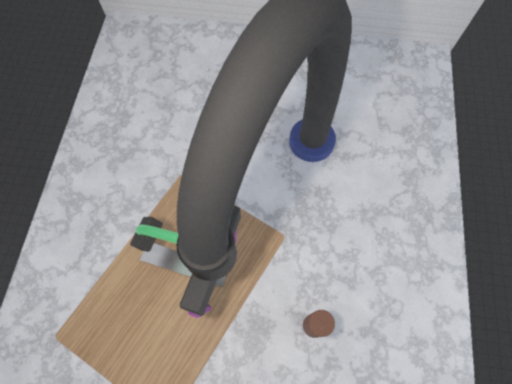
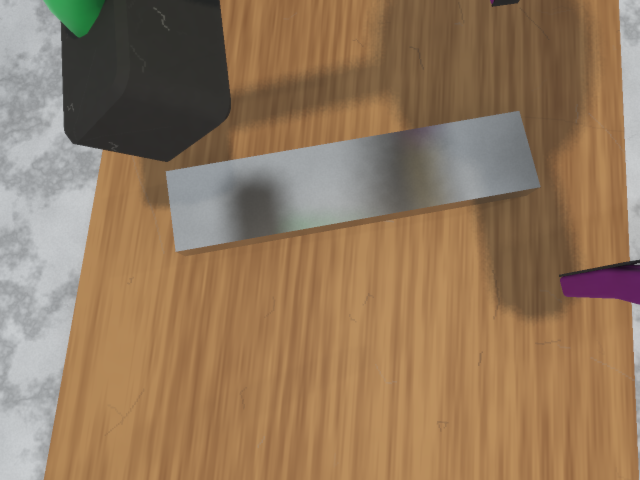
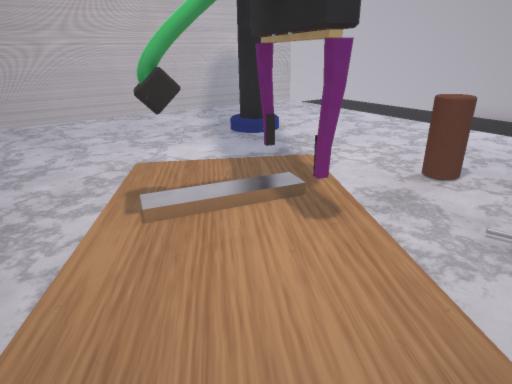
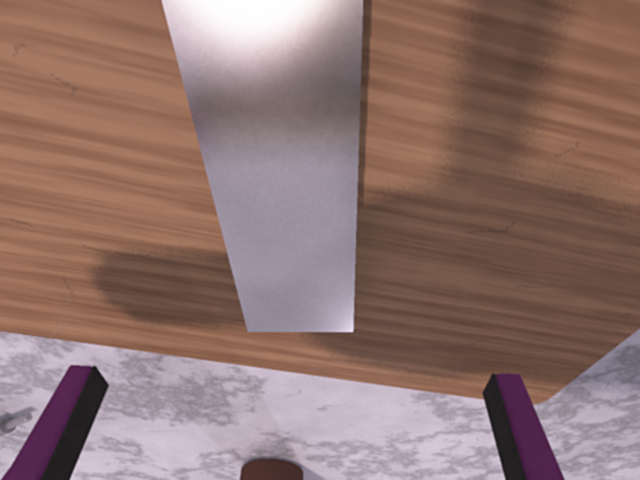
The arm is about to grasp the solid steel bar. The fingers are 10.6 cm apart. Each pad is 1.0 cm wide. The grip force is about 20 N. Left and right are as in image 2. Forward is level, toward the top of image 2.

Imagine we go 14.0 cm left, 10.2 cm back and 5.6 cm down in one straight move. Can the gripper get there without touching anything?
No
